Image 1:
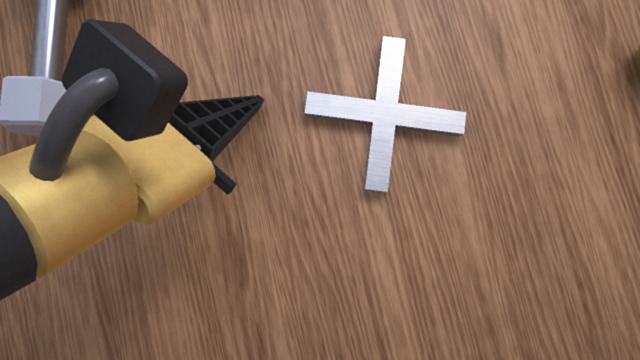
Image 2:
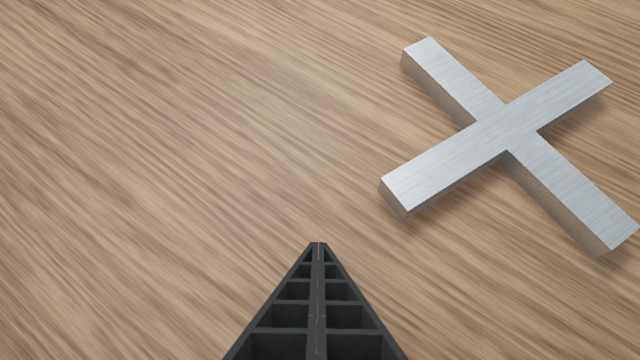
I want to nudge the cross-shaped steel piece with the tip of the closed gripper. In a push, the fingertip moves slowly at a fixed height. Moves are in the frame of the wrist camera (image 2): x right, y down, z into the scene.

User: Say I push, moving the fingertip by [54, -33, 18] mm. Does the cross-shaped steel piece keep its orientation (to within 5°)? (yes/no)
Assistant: yes

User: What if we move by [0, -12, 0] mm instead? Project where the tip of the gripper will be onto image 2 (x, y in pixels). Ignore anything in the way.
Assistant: [317, 228]
